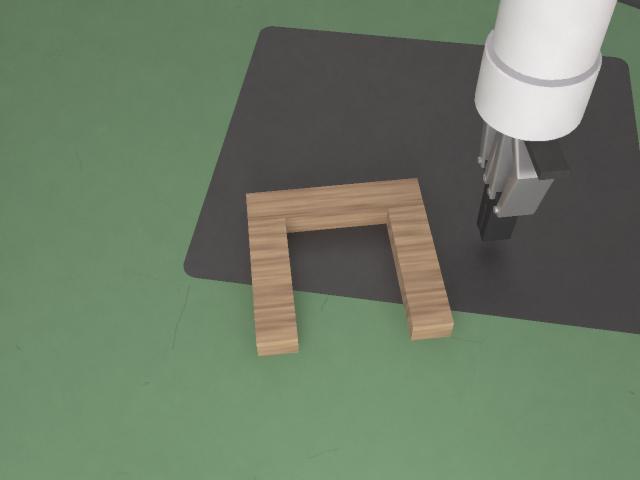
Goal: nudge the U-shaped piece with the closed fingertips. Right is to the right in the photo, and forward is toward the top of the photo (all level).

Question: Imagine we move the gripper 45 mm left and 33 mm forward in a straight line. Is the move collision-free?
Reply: No.
